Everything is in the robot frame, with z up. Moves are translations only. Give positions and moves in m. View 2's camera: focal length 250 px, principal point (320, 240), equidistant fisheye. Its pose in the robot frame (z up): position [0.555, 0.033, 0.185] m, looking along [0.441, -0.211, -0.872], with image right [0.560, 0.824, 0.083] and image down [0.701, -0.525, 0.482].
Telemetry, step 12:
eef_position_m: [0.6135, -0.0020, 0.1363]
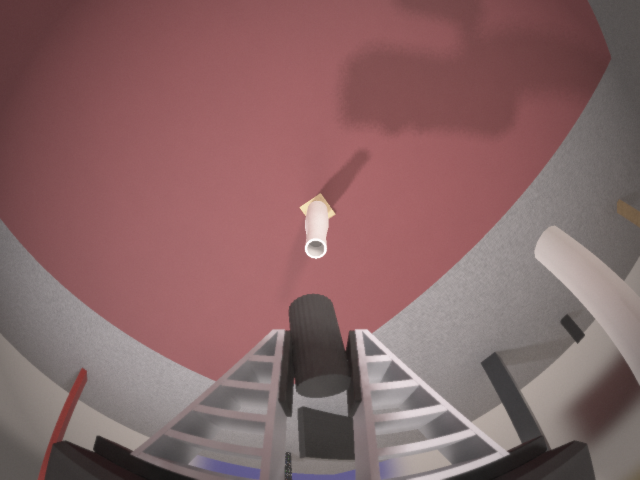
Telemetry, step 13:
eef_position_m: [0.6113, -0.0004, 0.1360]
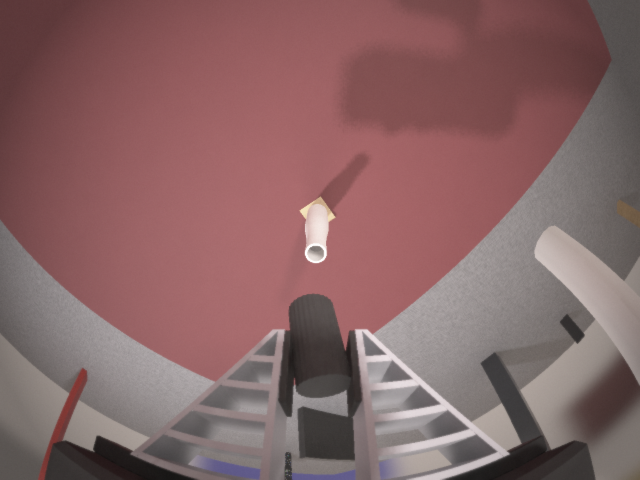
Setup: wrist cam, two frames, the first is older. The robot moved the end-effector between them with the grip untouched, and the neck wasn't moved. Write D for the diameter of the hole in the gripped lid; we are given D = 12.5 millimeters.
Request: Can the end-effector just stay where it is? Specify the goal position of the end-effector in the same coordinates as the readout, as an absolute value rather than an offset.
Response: [0.6113, -0.0004, 0.1360]
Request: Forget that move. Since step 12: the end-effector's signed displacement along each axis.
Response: [-0.0022, 0.0016, -0.0003]
